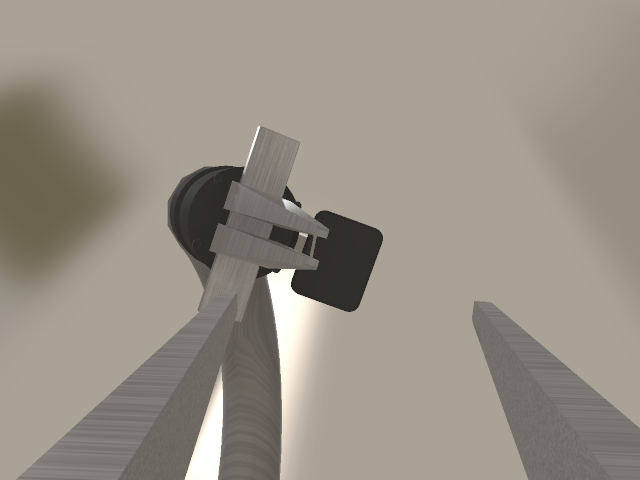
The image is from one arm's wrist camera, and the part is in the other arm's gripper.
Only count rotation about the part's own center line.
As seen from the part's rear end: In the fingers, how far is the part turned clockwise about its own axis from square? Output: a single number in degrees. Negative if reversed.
7

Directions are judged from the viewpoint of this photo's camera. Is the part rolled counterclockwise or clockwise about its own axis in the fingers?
Counterclockwise

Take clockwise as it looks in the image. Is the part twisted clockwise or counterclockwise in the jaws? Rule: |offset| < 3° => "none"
Counterclockwise

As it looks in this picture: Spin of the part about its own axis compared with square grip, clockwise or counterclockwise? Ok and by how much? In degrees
Counterclockwise, 7°

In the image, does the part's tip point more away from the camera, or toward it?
Toward
